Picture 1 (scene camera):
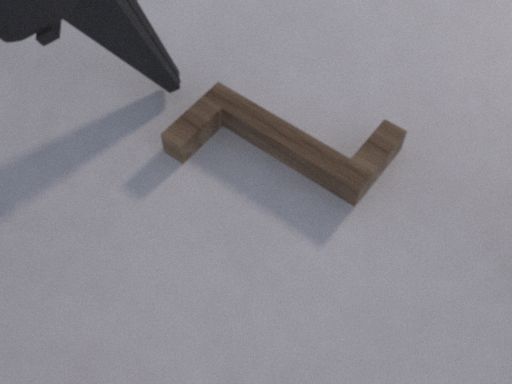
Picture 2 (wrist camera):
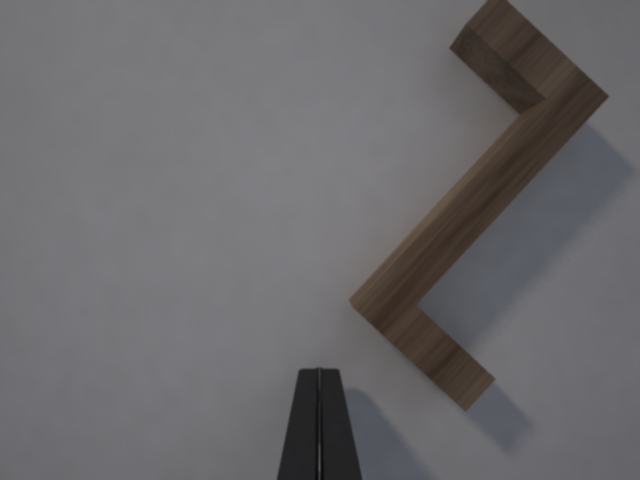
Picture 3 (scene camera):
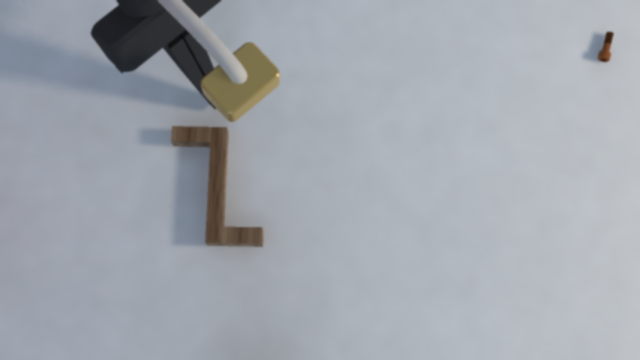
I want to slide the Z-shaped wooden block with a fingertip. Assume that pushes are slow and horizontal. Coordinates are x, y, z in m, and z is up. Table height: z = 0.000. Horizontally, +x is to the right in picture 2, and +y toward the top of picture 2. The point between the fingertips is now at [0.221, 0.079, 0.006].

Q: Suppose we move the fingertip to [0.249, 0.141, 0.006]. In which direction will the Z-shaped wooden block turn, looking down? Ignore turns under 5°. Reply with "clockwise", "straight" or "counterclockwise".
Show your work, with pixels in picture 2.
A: The push goes from [319, 374] to [393, 212].
In picture 2, it goes mostly up.
The center of mass is at [471, 203].
The push's line passes left of the center of mass.
Pushing up, left of the center of mass, turns it clockwise.
Answer: clockwise
